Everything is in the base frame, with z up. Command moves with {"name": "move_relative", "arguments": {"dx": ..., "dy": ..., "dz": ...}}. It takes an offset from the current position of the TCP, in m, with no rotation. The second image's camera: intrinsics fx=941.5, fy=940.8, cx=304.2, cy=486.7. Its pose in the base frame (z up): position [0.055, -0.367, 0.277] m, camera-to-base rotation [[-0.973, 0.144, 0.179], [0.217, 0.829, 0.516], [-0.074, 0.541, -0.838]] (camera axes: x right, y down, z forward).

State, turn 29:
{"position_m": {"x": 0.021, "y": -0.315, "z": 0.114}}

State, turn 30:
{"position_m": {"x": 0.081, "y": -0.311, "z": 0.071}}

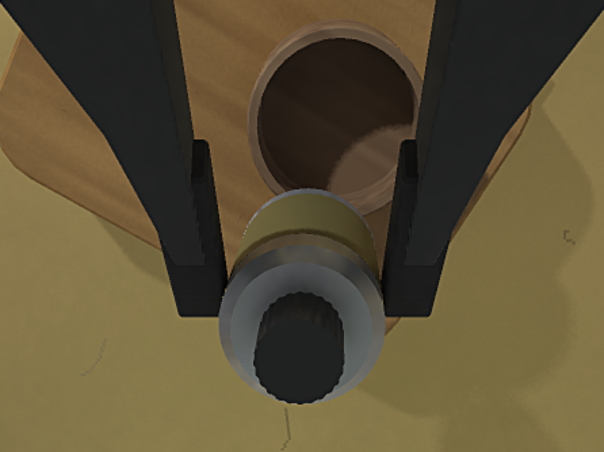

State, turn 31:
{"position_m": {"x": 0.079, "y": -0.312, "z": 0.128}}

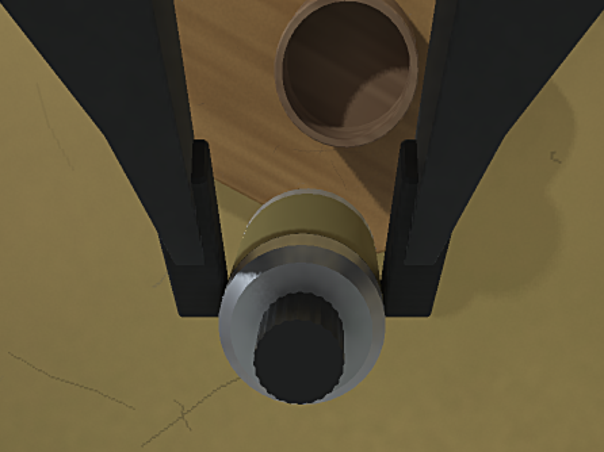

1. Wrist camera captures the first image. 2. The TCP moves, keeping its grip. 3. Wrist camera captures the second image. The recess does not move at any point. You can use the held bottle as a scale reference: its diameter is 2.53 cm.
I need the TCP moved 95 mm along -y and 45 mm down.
{"name": "move_relative", "arguments": {"dx": 0.000, "dy": -0.095, "dz": -0.045}}

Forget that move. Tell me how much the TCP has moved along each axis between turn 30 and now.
{"x": -0.002, "y": -0.001, "z": 0.057}
